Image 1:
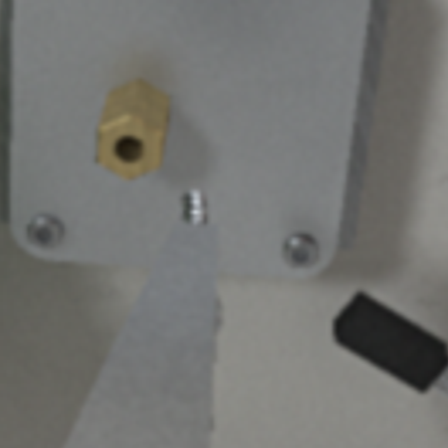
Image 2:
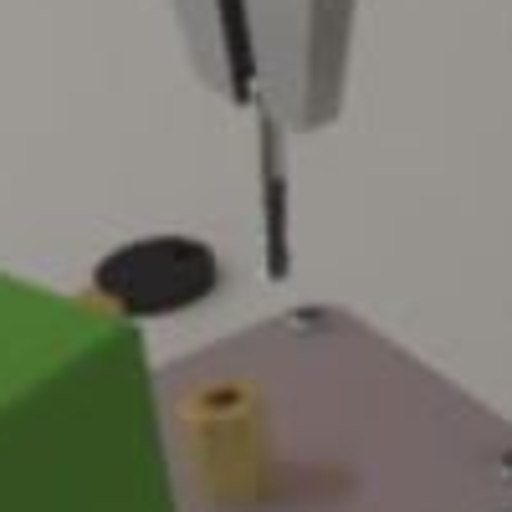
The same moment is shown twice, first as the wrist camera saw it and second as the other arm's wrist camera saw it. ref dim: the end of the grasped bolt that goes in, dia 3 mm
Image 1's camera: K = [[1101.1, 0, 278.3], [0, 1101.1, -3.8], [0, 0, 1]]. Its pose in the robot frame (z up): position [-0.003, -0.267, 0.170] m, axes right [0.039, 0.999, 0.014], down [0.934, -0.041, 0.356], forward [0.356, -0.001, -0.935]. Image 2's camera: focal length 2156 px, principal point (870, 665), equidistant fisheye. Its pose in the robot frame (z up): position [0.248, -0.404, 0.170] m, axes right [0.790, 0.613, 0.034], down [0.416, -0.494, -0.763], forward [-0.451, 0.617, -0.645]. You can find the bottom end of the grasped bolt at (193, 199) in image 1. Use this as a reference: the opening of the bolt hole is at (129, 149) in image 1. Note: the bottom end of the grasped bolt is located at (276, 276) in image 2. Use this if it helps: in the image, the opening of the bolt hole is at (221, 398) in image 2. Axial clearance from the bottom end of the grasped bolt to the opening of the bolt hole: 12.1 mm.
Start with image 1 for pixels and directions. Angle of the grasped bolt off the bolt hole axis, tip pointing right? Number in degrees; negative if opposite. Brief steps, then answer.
Tip at (193, 199)
10 mm back along its center line: (196, 244)
If it were straight, that would be at (188, 244)
The difference has a component of 7.8 px right
At about 8.51 px/mm, that's 7.8 / 8.51 = 0.9 mm
Its tail end leans asin(0.9 / 10) = 5° that way, so its tip points left
So: -5
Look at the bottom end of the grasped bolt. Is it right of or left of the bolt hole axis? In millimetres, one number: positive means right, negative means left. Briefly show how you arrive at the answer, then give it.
Tip at (193, 199), bolt hole at (129, 149)
Gap along the axis ≈ 12.1 mm
Pushed straight in, it lands at (198, 152)
Its miss has a component of 68.7 px right
Scale that way ≈ 7.37 px/mm
Offset = 68.7 / 7.37 = 9.3 mm
So: +9.3
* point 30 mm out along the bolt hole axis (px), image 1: (98, 281)
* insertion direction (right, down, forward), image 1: [-0.01, -0.36, 0.93]
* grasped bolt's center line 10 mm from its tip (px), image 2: (273, 197)
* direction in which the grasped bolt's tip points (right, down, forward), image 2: [-0.10, 0.80, 0.59]
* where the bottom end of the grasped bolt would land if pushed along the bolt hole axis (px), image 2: (288, 366)
